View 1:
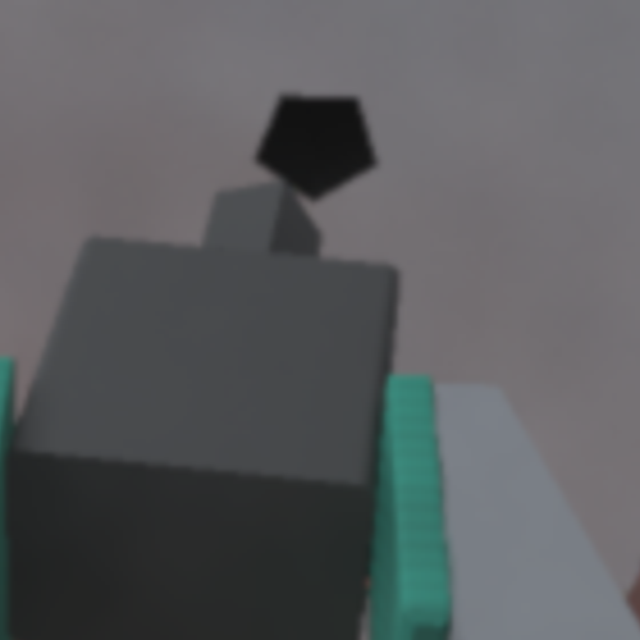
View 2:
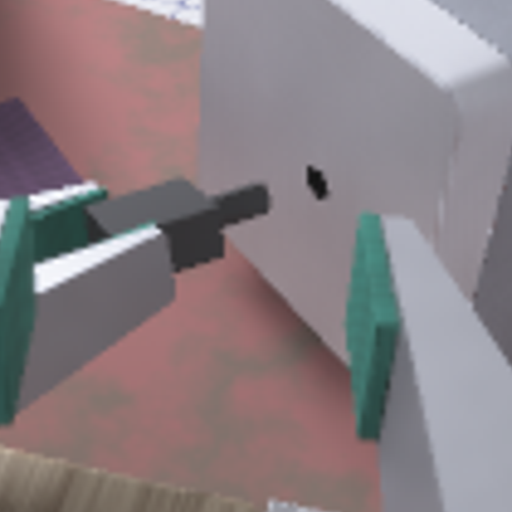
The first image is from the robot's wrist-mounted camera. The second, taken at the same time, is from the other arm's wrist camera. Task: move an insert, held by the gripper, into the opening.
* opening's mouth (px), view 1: [316, 144]
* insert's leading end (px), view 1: [263, 226]
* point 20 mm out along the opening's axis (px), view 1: [320, 294]
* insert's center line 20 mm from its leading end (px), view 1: [225, 386]
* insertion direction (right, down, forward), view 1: [0.00, -0.56, 0.83]
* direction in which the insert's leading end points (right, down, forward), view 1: [0.10, -0.54, 0.84]
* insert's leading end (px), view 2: [264, 196]
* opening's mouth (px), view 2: [317, 183]
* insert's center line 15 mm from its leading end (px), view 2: [202, 216]
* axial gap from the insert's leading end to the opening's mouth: 11.8 mm
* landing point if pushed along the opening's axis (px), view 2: [307, 178]
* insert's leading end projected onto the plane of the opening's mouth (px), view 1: [264, 141]
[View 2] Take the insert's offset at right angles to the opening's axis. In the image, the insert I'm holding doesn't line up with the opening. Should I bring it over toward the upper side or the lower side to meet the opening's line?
lower
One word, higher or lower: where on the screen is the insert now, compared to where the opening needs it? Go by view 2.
higher
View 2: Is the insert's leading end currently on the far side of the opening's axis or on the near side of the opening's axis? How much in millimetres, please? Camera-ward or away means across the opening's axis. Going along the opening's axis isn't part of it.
far side, 3.0 mm
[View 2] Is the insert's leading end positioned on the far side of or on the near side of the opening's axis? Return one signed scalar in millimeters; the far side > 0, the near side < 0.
3.0
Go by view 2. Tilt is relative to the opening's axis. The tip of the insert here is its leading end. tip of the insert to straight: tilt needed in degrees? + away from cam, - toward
+4°
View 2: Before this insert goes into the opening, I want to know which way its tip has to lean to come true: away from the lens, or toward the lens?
Away from the lens
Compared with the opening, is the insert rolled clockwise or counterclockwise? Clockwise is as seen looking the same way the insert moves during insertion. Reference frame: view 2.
counterclockwise
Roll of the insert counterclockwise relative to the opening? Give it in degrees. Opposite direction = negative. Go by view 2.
17
